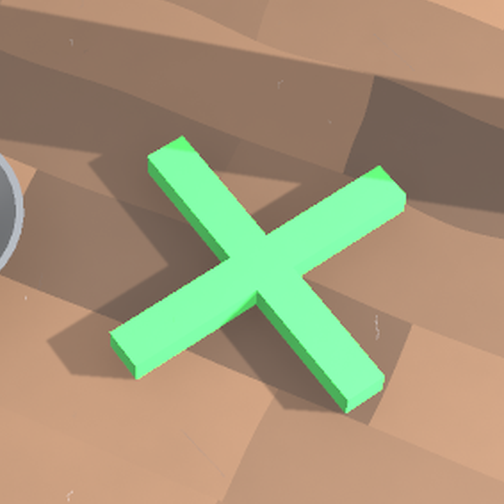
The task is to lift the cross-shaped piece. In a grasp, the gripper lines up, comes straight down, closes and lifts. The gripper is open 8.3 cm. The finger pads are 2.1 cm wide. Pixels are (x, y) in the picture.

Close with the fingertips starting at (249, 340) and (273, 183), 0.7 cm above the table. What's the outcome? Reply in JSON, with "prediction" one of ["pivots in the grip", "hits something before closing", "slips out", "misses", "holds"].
{"prediction": "holds"}
